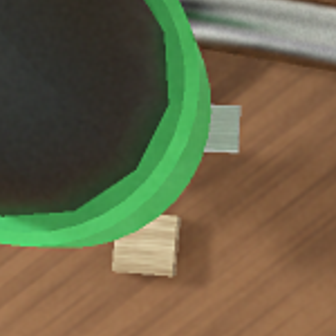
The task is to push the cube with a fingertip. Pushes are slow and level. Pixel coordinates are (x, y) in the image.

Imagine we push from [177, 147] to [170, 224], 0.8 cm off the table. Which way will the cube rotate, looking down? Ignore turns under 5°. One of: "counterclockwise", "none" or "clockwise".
clockwise

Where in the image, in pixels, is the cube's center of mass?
[146, 243]

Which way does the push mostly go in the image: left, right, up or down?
down
